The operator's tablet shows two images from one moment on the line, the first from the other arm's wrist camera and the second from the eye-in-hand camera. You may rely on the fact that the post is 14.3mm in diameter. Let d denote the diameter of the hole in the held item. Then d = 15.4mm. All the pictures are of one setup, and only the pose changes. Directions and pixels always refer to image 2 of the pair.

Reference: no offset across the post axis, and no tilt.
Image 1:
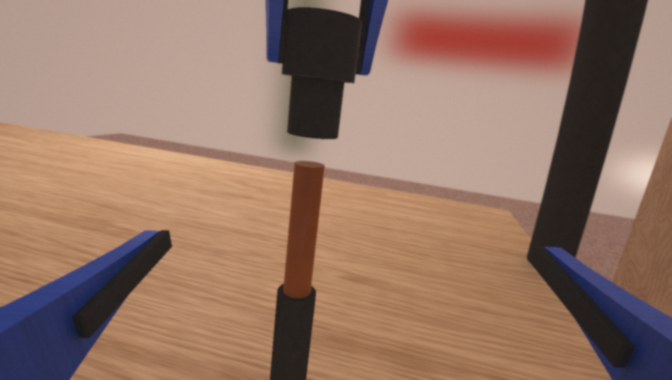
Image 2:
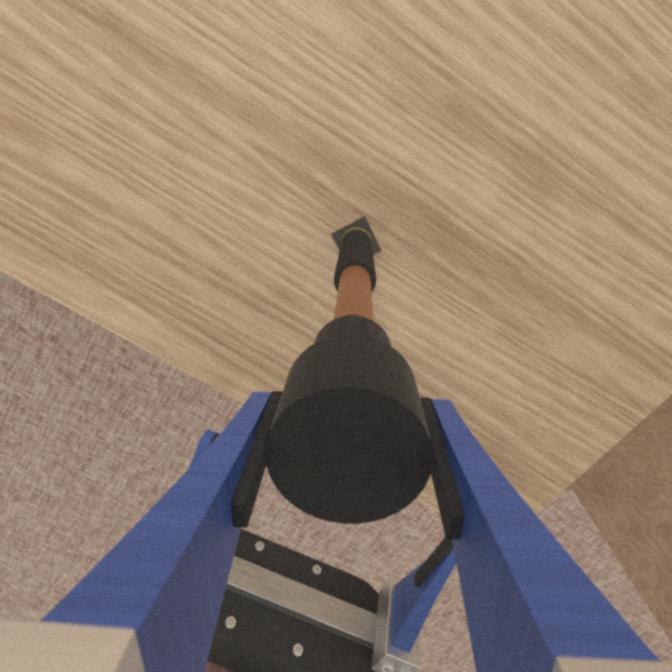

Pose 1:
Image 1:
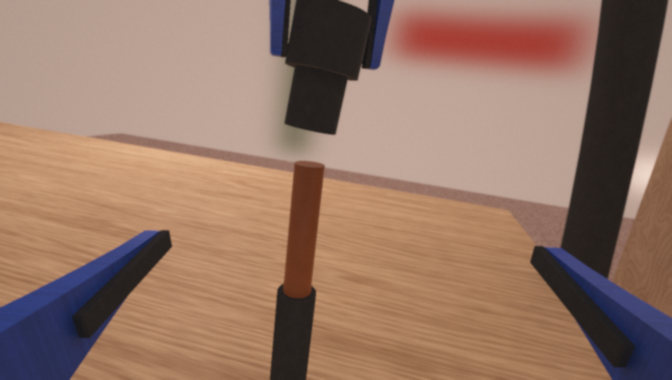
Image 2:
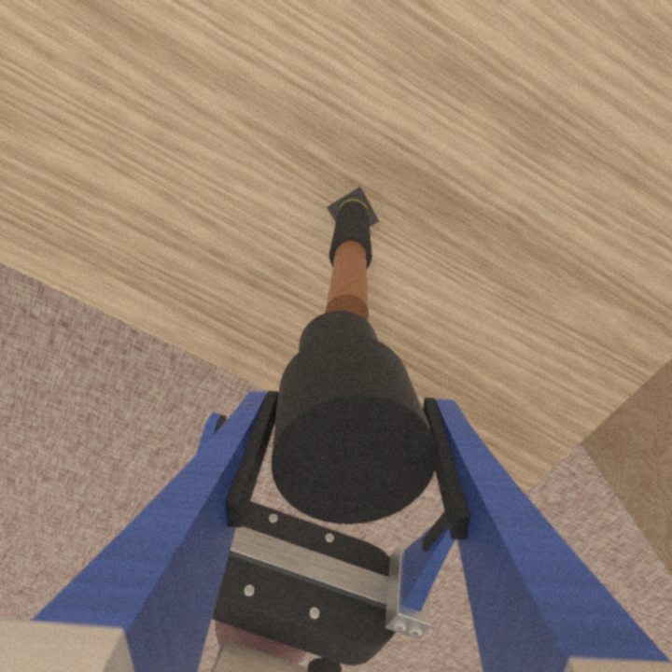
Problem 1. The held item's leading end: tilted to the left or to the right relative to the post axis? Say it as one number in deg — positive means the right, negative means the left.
-6
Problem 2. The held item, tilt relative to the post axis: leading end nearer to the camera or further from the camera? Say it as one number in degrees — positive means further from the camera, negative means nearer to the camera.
1
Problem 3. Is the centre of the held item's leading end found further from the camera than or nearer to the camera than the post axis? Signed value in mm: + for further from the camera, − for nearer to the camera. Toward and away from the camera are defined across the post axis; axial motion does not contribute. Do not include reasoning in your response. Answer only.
3
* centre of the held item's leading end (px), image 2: [338, 346]
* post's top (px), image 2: [346, 314]

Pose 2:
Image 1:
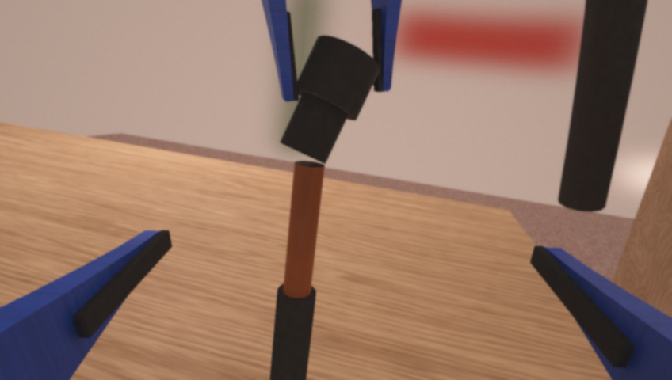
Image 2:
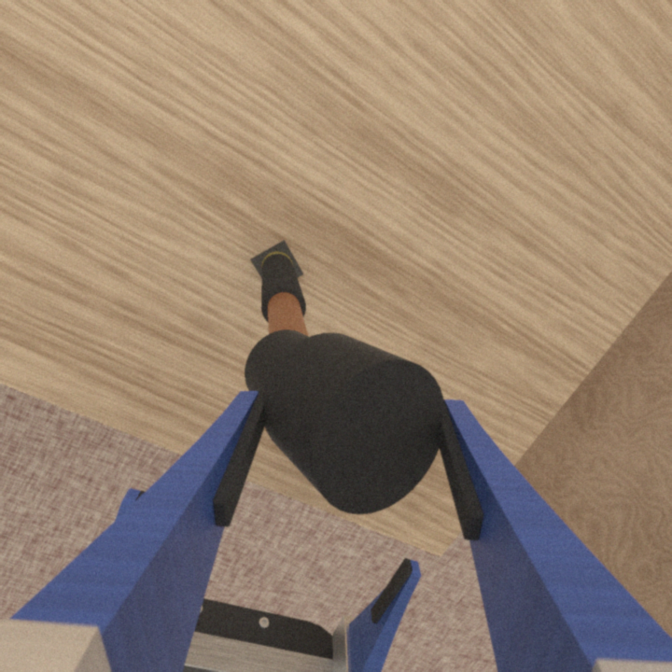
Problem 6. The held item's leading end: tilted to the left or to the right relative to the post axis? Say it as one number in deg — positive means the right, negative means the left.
-22
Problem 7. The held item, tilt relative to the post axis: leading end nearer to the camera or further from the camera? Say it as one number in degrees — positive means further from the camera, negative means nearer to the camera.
3
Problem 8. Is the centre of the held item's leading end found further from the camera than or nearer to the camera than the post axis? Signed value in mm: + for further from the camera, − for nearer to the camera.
-2
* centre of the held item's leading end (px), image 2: [282, 368]
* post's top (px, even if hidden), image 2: [293, 368]
